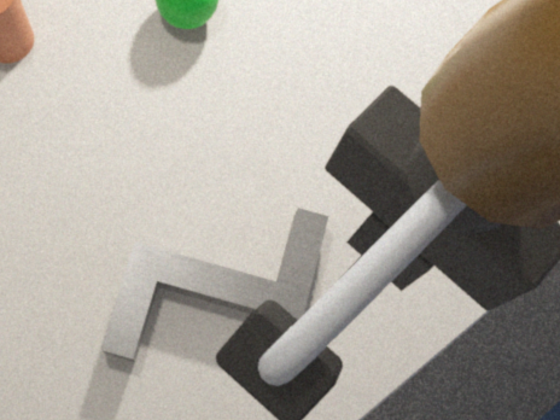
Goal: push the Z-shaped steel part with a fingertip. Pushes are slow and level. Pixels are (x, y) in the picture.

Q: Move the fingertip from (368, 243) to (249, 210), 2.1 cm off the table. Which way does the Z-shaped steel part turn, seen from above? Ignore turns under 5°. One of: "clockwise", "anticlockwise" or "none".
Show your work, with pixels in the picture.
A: In the picture, it goes mostly left.
The center of mass is at (216, 284).
The push's line passes above the center of mass.
Pushing left, above the center of mass, turns it counterclockwise.
Answer: anticlockwise
